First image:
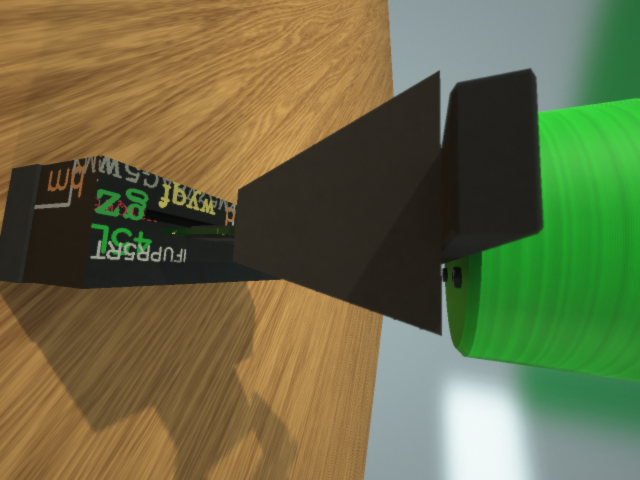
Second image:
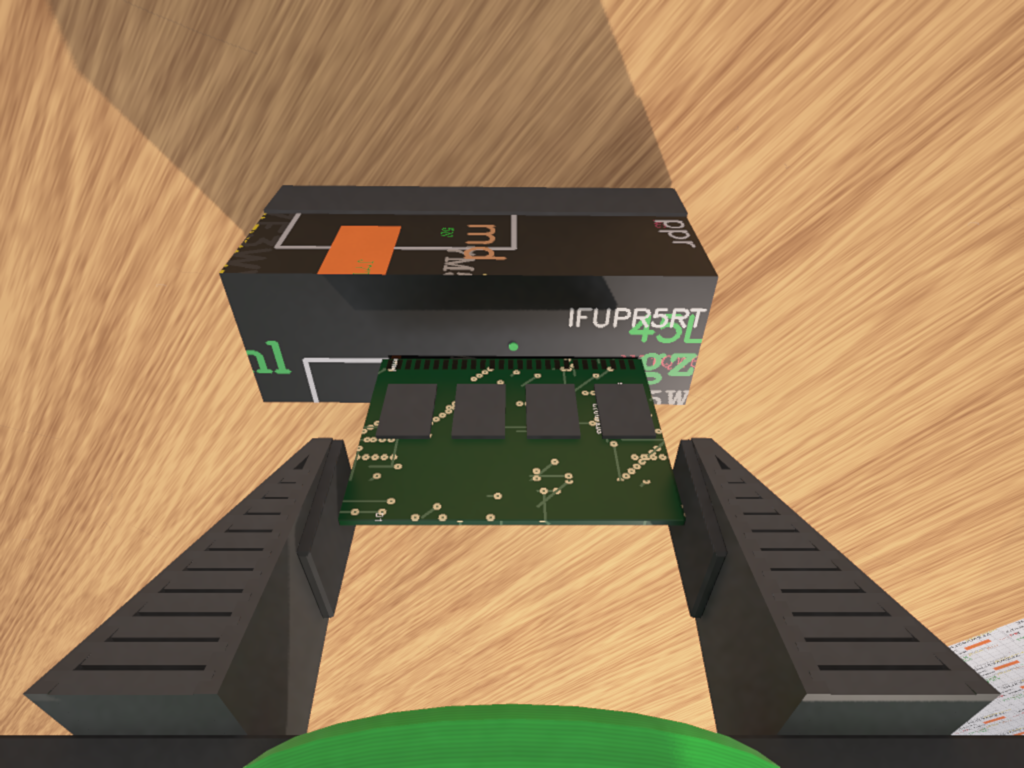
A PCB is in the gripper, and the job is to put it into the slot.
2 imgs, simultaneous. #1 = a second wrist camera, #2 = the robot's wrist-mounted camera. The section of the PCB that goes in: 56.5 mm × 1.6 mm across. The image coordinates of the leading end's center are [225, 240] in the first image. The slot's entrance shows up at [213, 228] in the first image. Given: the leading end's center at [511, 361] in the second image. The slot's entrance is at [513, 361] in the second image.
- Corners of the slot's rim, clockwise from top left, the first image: [145, 208], [254, 233], [254, 240], [144, 218]
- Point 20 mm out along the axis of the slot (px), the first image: [253, 227]
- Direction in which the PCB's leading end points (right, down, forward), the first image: [-0.93, -0.01, 0.36]
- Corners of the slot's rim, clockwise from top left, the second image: [387, 355], [638, 356], [636, 367], [389, 366]
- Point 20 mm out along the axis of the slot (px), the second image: [513, 420]
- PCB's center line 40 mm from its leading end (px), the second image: [512, 507]
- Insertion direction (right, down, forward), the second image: [0.00, -0.64, 0.77]
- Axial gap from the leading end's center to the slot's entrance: 6.8 mm
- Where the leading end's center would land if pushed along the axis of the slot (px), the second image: [511, 342]
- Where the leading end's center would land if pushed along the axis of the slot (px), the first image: [212, 240]

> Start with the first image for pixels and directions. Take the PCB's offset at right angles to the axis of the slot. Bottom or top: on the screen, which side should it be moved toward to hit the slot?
top

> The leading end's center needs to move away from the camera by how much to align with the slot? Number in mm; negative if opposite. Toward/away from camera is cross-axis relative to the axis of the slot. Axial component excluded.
0.4

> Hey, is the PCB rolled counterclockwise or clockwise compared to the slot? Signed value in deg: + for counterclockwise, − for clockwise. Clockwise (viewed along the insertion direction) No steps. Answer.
0
